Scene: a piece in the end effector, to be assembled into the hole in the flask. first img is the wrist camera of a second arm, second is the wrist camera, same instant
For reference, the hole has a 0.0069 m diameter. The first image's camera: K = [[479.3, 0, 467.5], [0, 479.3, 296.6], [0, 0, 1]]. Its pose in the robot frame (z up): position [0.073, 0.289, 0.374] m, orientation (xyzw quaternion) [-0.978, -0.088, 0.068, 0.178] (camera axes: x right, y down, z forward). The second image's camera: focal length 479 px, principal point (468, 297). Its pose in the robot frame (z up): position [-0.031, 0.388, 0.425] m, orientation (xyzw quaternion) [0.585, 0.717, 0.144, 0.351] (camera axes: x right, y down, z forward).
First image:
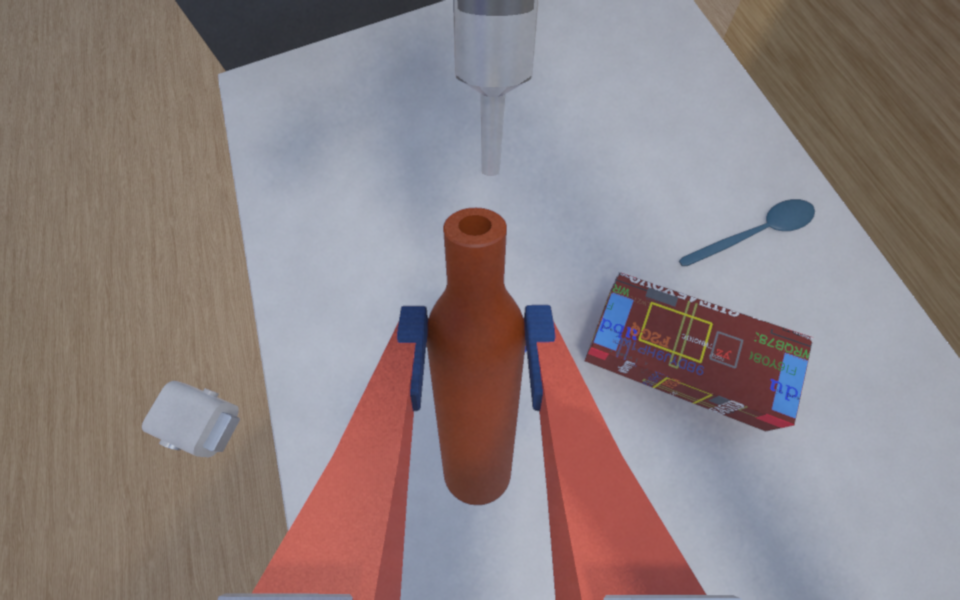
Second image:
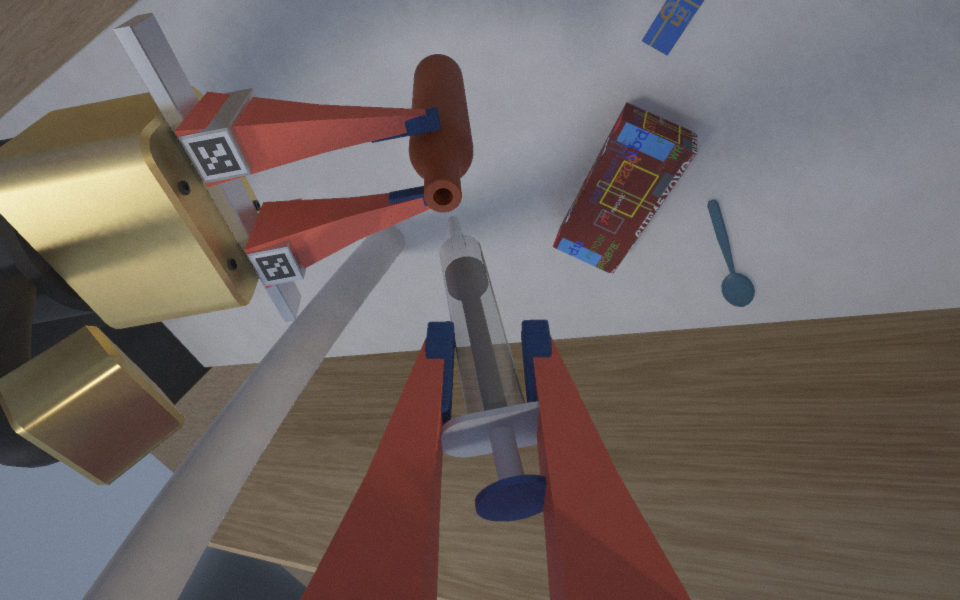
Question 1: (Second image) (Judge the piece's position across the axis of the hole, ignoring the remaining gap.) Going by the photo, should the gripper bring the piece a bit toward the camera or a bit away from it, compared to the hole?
A bit toward the camera, 3 mm.
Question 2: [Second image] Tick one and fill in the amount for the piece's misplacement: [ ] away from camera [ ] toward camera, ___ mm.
Away from camera, 3 mm
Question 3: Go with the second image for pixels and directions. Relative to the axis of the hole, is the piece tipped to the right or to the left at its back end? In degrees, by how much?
right, 5°
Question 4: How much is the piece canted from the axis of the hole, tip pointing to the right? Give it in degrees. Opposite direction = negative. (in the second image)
-5
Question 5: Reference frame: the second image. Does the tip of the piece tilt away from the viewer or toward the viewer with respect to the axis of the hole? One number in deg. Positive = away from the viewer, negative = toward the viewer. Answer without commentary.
0
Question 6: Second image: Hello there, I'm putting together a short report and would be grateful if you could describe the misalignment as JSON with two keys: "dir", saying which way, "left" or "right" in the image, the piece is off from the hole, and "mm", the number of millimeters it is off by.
{"dir": "right", "mm": 3}
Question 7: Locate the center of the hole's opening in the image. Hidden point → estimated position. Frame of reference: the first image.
(474, 225)
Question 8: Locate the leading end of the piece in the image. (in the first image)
(490, 171)
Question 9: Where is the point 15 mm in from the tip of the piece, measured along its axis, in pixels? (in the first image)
(493, 91)
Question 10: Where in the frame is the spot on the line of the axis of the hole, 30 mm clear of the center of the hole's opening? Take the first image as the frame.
(473, 76)
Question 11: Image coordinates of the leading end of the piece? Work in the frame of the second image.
(453, 220)
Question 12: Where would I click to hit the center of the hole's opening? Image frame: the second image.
(443, 196)
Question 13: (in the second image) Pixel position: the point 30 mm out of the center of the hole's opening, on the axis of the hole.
(445, 248)
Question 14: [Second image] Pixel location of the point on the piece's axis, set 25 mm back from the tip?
(463, 266)
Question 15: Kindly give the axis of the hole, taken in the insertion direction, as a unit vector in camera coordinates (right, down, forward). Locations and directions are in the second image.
[-0.06, -0.68, 0.73]
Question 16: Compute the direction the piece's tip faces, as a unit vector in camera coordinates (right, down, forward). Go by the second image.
[-0.15, -0.67, 0.73]
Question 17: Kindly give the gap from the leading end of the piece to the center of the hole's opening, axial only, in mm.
11 mm
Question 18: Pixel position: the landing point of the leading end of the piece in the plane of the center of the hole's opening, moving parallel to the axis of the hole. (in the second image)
(452, 203)
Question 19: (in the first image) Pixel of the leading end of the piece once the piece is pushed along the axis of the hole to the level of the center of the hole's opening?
(489, 217)
